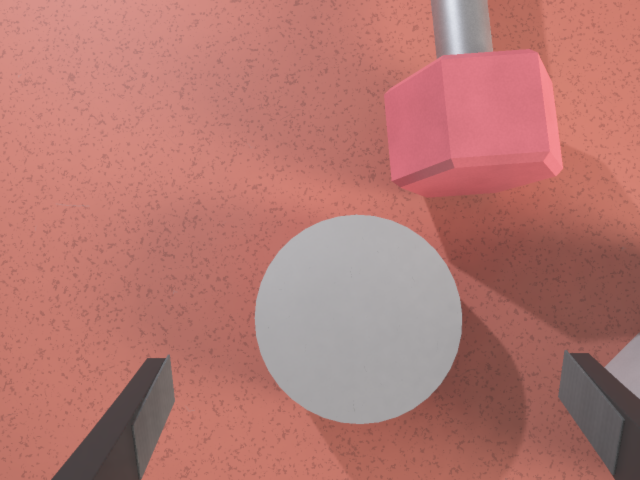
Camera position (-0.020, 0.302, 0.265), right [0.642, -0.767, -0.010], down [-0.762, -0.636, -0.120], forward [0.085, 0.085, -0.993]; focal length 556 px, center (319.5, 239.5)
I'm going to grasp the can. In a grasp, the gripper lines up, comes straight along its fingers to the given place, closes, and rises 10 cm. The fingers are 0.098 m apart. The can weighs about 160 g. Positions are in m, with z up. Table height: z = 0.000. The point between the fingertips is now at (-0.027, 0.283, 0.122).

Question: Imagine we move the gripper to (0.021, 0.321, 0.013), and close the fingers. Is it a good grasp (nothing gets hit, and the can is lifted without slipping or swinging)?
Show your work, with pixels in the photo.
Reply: Open fingertips: (244, 211) and (457, 209)
Their height above the table: 0.013 m
Way in: clear.
The fingers overlap it by 0.027 m from their tips.
They meet a corner or a slope.
That's too steep for friction to hold.
Answer: No
